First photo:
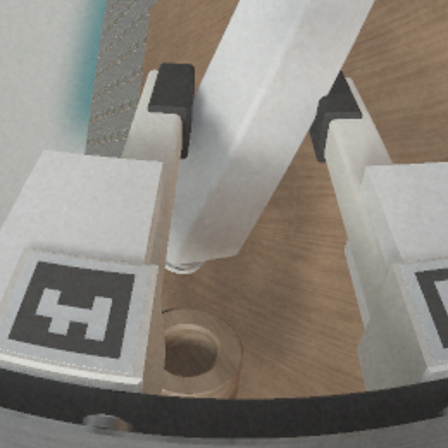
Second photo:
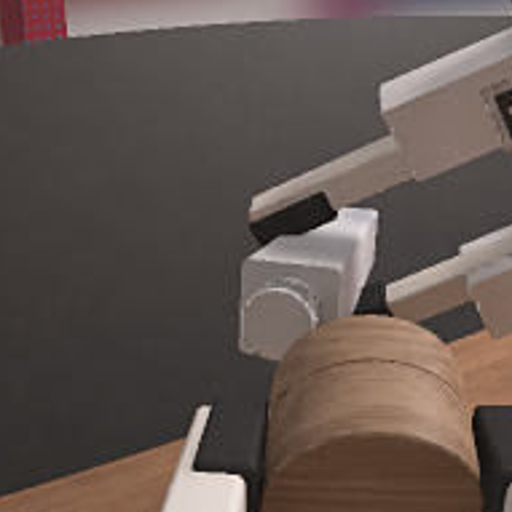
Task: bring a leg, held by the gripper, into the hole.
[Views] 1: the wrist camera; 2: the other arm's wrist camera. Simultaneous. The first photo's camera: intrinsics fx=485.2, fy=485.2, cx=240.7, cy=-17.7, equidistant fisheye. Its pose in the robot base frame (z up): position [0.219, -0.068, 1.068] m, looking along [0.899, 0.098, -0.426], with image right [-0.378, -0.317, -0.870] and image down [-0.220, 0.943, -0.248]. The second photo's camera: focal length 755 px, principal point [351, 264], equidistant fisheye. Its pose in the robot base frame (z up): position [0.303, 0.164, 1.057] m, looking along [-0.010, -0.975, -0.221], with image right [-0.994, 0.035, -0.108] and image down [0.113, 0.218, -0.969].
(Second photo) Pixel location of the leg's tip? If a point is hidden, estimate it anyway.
[277, 326]
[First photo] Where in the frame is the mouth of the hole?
[187, 349]
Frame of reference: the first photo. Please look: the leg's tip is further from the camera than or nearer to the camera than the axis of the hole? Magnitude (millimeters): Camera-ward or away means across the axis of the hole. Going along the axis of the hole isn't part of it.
further, 17.8 mm
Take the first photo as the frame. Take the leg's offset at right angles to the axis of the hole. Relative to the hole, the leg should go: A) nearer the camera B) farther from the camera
A
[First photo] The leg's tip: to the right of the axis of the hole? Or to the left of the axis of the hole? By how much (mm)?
left, 2.0 mm
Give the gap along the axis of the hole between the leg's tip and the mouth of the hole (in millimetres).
25.3 mm
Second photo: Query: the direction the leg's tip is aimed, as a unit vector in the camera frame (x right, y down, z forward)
[-0.13, 0.22, -0.97]
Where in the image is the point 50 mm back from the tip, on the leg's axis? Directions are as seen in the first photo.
[248, 118]
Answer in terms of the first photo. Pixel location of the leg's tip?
[176, 253]
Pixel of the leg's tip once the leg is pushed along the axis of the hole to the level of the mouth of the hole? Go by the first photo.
[178, 303]
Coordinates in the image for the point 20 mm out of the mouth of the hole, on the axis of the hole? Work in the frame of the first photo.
[186, 313]
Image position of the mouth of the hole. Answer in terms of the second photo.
[367, 391]
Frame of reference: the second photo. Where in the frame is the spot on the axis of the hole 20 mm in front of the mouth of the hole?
[365, 323]
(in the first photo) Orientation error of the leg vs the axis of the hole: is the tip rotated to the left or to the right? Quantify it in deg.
left, 20 deg
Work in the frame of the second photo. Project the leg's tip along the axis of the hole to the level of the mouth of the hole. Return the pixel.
[266, 410]
